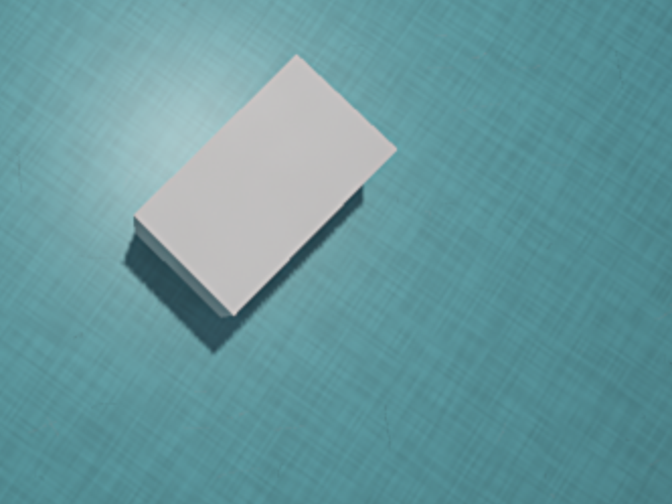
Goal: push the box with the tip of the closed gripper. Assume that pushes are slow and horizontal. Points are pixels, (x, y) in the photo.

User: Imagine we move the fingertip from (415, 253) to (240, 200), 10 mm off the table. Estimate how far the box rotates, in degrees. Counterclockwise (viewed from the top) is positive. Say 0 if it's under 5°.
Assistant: 0
